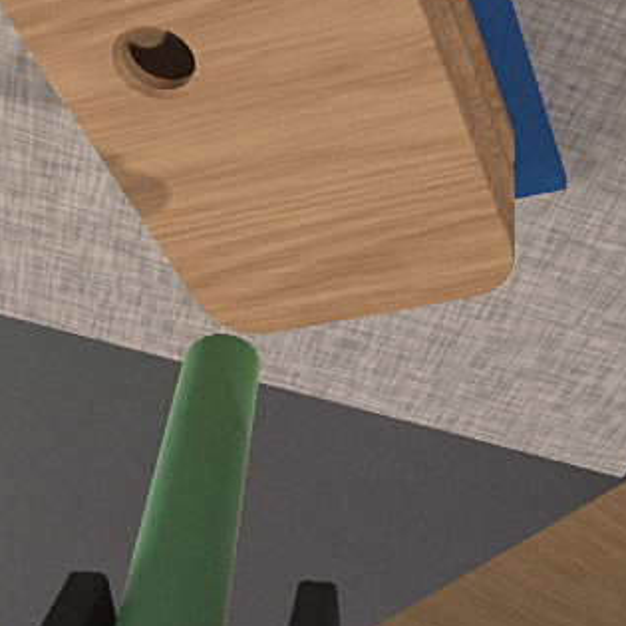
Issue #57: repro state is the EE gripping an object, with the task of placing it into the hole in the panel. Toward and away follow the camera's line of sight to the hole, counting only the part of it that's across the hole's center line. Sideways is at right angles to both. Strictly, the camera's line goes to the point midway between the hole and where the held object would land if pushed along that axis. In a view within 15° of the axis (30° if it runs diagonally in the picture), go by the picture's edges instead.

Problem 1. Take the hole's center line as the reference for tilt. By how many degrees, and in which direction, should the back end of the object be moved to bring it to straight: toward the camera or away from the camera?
16.7°, away from the camera
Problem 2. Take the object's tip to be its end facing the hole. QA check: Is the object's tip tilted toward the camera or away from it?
The tip is tilted 16.7° away from the camera.
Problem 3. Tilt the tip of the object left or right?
Right
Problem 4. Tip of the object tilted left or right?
Left
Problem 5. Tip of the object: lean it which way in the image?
Right
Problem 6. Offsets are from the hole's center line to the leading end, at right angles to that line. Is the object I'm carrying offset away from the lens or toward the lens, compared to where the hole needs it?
It's offset away from the lens.
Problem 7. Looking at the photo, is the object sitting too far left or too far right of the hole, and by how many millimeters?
Too far right, 29 mm
